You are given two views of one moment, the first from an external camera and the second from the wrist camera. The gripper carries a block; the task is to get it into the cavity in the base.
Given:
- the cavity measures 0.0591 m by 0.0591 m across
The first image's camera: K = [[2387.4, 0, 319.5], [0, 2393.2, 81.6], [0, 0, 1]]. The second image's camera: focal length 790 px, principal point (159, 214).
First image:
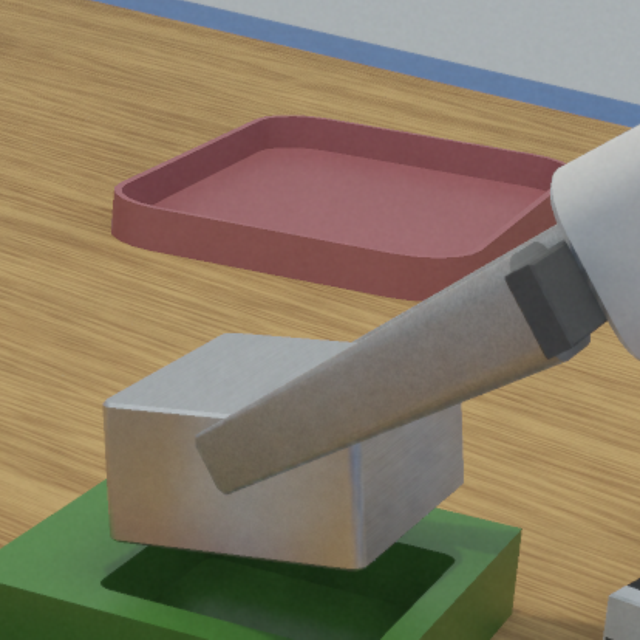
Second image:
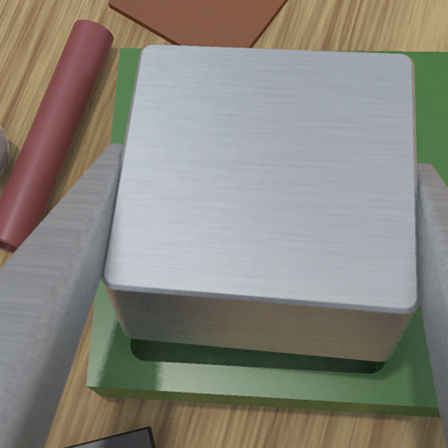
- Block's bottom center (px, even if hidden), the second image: (262, 229)
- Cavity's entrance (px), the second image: (259, 245)
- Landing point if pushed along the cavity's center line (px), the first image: (285, 570)
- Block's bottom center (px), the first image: (291, 511)
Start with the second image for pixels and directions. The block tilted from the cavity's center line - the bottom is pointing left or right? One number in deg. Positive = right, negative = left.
1
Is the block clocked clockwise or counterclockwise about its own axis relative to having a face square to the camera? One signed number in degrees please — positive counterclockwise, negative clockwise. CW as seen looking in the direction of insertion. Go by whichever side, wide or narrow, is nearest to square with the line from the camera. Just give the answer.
-2
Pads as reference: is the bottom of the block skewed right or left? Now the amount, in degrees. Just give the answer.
Right, 1 degree
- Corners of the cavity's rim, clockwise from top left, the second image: (147, 132), (380, 137), (386, 374), (128, 360)
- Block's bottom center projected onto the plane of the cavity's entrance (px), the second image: (261, 246)
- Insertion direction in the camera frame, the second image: [0.10, 0.33, 0.94]
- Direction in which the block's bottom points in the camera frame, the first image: [0.04, 0.99, 0.16]
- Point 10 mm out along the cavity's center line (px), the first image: (287, 526)
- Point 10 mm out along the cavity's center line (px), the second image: (259, 232)
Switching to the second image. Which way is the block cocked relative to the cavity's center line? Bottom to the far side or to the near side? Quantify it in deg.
Near side, 8 degrees
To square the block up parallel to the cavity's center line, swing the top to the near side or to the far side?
Near side
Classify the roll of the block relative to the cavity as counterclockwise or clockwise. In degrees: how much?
Clockwise, 2 degrees
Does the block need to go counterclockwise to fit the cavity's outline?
Yes
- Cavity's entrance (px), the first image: (282, 571)
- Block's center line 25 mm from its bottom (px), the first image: (286, 395)
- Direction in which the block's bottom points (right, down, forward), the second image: [0.09, 0.46, 0.88]
